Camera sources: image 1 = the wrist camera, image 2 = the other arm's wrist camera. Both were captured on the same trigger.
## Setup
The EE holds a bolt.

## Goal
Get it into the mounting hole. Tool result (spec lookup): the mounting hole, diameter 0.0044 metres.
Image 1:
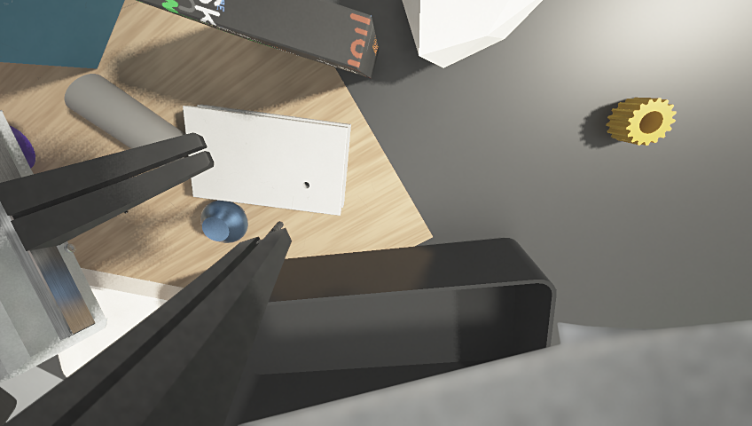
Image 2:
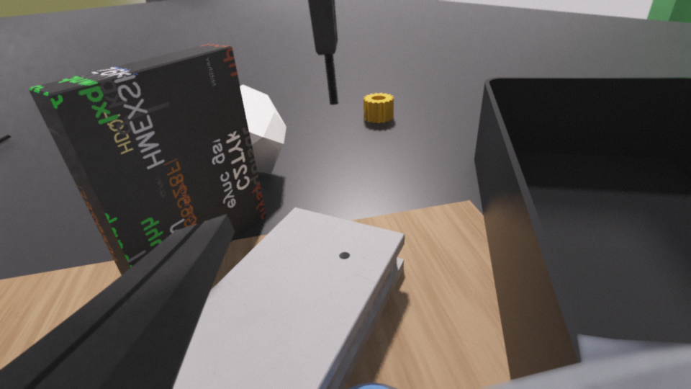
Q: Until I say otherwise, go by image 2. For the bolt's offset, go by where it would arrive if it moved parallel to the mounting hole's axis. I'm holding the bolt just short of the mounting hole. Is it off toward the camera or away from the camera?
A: It's off away from the camera.

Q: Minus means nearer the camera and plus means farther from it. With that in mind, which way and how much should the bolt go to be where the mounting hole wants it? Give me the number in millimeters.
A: -4.3 mm

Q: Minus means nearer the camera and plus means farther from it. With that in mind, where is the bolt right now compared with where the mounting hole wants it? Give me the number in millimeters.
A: +4.3 mm
